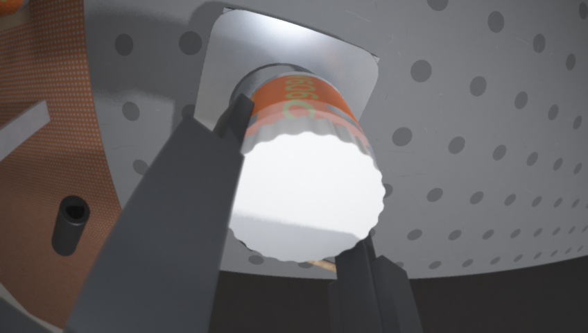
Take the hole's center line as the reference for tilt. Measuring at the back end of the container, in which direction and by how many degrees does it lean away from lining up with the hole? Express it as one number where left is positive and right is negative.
-2°
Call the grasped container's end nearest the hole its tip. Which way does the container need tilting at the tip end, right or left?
Right
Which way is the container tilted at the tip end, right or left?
Left
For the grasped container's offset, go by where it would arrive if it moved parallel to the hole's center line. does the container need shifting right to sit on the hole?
no
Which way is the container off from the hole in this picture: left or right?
right
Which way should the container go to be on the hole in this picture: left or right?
left
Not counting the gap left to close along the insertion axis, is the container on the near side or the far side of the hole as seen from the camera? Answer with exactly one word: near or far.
near
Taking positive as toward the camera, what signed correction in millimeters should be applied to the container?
-9.0 mm
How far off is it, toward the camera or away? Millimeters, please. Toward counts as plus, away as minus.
+9.0 mm
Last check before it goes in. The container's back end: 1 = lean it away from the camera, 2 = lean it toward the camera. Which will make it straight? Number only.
1
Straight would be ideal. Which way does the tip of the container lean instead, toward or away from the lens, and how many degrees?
Away from the lens, 2°
